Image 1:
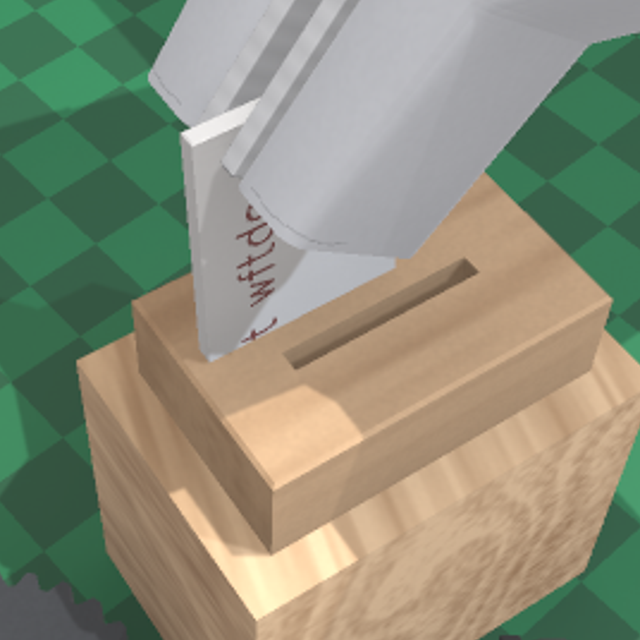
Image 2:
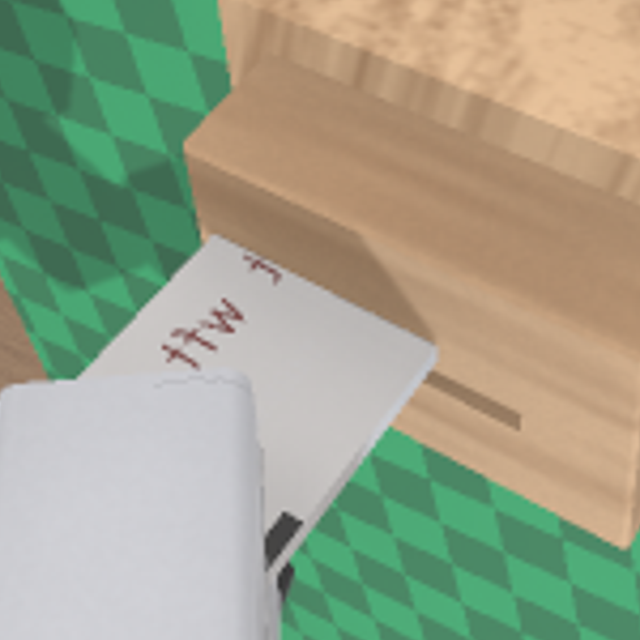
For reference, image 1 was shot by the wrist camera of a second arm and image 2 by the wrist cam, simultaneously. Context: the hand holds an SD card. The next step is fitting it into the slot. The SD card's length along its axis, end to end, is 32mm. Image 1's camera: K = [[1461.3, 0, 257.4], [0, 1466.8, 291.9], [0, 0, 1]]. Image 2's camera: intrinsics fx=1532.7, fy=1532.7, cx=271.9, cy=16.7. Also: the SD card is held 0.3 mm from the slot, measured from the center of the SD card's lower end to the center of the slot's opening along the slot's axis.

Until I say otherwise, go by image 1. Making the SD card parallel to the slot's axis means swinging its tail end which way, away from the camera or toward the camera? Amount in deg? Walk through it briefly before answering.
If it were straight, the SD card would be seen about 38° from end-on
It's seen about 39° from end-on
Its tail end leans 39 - 38 = 1° away from the camera, so its leading end points toward the camera
Answer: toward, 1 degree
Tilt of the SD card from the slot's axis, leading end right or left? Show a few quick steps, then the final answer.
Leading end at (299, 309)
10 mm back along its center line: (298, 247)
If it were straight, that would be at (301, 250)
The difference has a component of 3.1 px left
At about 9.65 px/mm, that's 3.1 / 9.65 = 0.3 mm
Its tail end leans asin(0.3 / 10) = 2° that way, so its leading end points right
Answer: right
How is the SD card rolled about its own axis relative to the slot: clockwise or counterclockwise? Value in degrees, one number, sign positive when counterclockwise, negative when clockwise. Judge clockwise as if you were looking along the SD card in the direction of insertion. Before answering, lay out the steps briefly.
Across its leading end, its midline runs from (204, 357) to (389, 263)
Matched to the slot, that would run from (205, 358) to (388, 262)
So it's rolled about 1° clockwise
Answer: -1
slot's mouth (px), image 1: (382, 312)
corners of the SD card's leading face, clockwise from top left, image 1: (199, 350), (383, 257), (394, 269), (209, 364)
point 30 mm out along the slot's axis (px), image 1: (405, 114)
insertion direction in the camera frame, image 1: [0.00, 0.62, 0.79]
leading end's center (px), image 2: (322, 293)
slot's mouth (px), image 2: (398, 361)
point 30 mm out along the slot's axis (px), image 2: (198, 636)
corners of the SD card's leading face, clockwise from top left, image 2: (215, 232), (438, 345), (438, 360), (217, 247)
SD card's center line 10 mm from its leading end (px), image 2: (257, 371)
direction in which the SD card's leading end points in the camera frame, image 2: [0.58, -0.55, 0.60]
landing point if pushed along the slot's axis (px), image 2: (324, 291)
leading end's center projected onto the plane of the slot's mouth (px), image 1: (299, 310)
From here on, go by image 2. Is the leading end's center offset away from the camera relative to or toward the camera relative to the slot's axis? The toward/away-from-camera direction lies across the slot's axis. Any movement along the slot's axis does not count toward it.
toward
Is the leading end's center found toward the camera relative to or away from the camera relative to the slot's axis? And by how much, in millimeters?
toward, 1.5 mm
